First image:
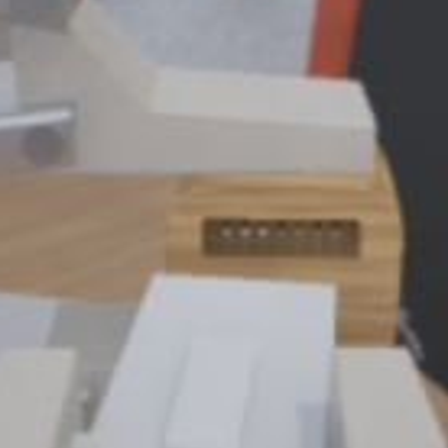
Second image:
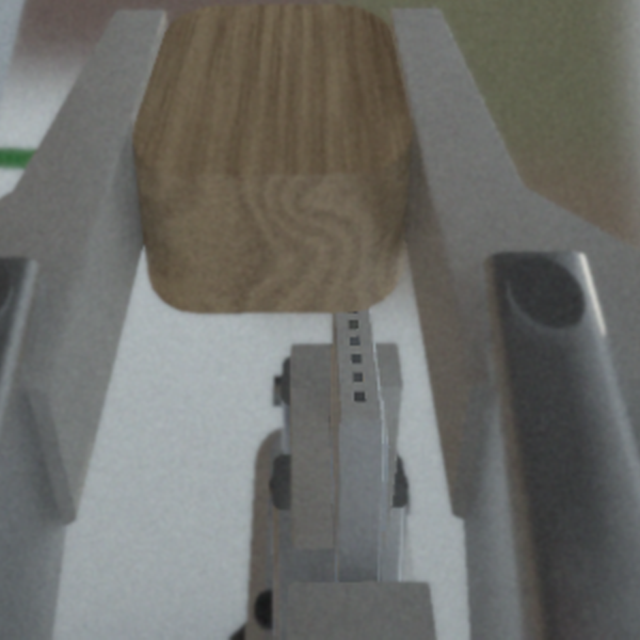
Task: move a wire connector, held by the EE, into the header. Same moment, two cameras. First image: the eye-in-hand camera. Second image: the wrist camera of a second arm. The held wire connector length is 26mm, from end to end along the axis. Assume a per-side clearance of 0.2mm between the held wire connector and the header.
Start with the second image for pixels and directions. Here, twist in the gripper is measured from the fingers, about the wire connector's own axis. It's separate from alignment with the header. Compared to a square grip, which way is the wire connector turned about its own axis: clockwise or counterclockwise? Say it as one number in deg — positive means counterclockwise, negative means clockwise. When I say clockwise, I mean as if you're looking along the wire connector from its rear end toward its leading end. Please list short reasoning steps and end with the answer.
Across its leading end, its midline runs from (334, 341) to (375, 340)
Square in the fingers, that would run from (334, 341) to (375, 340)
So it's rolled about 0°
So: 0
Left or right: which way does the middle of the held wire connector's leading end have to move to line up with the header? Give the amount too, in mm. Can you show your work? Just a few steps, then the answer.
Leading end at (354, 341), header at (333, 199)
Gap along the axis ≈ 16.6 mm
Pushed straight in, it lands at (359, 227)
Its miss has a component of 26.7 px right
Scale that way ≈ 9.6 px/mm
Offset = 26.7 / 9.6 = 2.8 mm
So: Left, 2.8 mm
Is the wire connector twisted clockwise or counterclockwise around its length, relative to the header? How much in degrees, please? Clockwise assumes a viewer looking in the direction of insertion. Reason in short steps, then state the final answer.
Across its leading end, its midline runs from (334, 341) to (375, 340)
Matched to the header, that would run from (334, 341) to (375, 340)
So it's rolled about 0°
So: 0°
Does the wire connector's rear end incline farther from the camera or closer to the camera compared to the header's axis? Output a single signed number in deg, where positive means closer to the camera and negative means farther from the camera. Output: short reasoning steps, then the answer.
Leading end at (354, 341)
20 mm back along its center line: (353, 474)
If it were straight, that would be at (350, 456)
The difference has a component of 17.9 px closer to the camera
At about 9.87 px/mm, that's 17.9 / 9.87 = 1.8 mm
Its rear end leans asin(1.8 / 20) = 5° that way, so its leading end points farther from the camera
So: 5
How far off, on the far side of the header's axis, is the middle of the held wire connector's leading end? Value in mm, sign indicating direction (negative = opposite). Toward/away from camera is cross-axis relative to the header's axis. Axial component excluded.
-3.4
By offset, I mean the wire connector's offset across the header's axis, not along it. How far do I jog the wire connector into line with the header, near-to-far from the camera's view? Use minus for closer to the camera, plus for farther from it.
+3.4 mm
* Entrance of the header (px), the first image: (281, 238)
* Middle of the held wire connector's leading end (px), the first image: (244, 299)
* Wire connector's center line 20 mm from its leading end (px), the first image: (212, 438)
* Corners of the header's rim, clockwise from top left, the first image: (201, 217), (363, 220), (360, 259), (201, 257)
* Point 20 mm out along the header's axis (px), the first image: (283, 343)
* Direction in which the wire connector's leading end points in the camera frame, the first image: [0.11, -0.37, 0.92]
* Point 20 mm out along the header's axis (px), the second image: (330, 331)
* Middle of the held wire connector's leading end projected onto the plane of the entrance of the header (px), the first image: (248, 218)
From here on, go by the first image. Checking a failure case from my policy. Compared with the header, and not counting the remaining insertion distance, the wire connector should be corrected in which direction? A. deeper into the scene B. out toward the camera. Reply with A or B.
A
